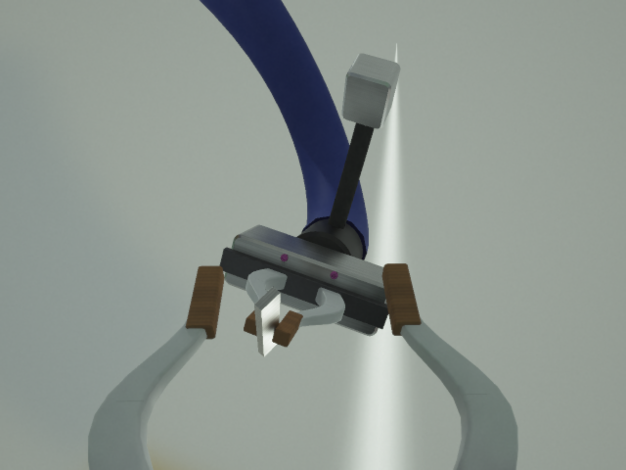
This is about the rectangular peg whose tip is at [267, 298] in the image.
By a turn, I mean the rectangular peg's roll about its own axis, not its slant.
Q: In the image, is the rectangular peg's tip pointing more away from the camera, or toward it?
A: Toward

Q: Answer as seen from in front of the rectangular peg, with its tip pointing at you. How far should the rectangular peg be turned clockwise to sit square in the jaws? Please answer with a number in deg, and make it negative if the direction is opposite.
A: -21

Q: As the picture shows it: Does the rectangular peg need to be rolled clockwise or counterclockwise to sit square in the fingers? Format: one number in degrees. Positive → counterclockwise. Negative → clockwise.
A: 21

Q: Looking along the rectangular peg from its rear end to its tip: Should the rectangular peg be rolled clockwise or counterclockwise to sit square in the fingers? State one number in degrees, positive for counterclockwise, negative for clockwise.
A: -21
